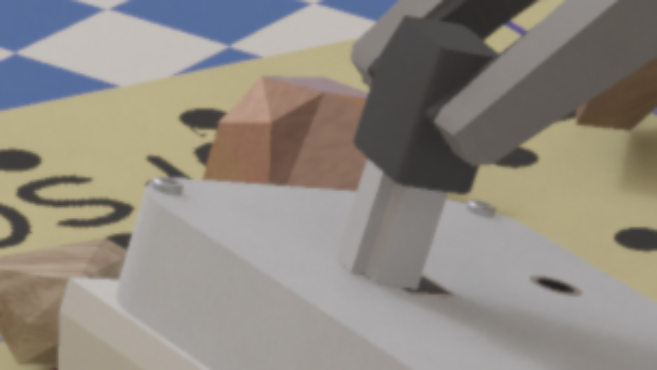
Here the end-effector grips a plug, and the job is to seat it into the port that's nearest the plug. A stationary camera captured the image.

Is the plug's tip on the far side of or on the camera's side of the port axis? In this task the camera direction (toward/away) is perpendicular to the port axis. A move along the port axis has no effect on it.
Camera's side

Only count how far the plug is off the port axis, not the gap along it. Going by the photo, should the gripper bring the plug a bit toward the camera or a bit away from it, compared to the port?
A bit away from the camera, 2.4 mm.

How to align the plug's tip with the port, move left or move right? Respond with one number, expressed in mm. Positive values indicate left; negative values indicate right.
-4.2

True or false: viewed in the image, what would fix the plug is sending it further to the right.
True

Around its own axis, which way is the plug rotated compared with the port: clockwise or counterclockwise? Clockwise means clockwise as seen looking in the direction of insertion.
Clockwise
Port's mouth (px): (407, 277)
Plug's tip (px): (377, 271)
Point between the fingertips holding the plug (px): (409, 111)
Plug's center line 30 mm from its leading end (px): (443, 68)
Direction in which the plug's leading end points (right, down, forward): [-0.32, 0.93, 0.21]
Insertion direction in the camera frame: [-0.30, 0.94, 0.18]

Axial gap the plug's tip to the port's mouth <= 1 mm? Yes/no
Yes
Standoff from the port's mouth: 0.4 mm
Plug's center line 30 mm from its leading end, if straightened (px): (439, 65)
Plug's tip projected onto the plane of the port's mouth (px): (376, 273)
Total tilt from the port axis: 2°
